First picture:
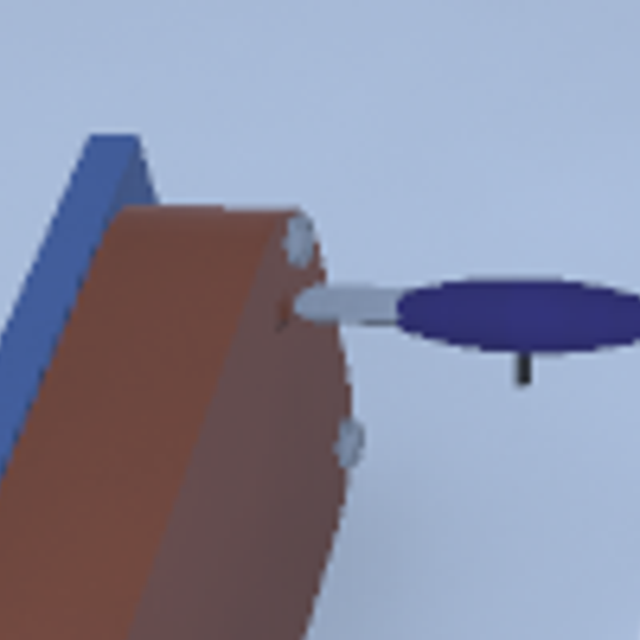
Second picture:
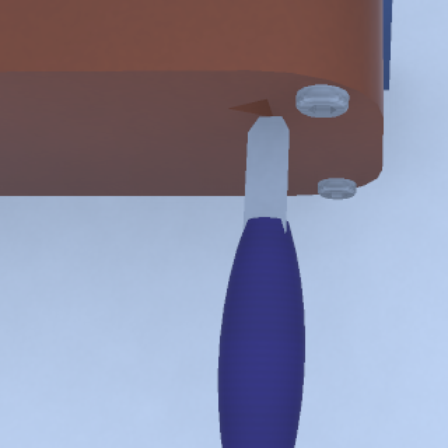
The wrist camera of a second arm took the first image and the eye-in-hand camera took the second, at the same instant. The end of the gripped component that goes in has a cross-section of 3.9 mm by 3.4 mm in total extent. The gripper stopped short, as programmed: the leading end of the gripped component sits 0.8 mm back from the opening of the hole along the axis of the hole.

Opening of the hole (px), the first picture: (282, 314)
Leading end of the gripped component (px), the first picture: (296, 307)
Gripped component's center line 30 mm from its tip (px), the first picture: (618, 318)
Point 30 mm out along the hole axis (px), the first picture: (606, 325)
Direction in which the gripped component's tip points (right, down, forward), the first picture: [-1.00, -0.03, 0.04]
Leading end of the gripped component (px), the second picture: (272, 118)
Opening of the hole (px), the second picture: (256, 108)
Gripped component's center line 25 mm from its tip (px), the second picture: (260, 398)
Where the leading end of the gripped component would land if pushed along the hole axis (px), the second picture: (272, 110)
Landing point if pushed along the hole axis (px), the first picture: (287, 307)
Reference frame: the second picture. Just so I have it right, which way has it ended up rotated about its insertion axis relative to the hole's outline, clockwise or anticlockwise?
Clockwise
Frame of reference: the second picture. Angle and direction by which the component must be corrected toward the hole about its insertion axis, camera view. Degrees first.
24° counterclockwise
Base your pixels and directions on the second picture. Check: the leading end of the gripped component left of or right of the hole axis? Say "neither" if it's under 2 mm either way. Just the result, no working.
neither
